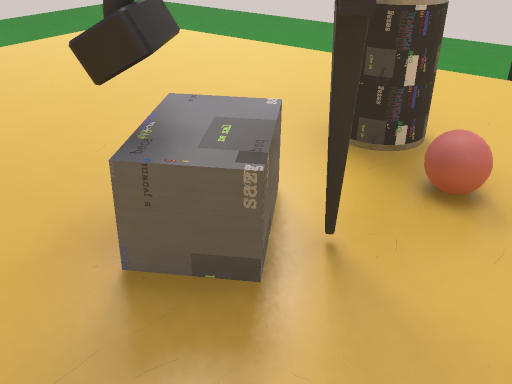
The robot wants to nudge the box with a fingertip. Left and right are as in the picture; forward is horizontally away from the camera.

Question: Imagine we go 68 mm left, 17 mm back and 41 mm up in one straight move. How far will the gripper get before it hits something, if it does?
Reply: About 36 mm
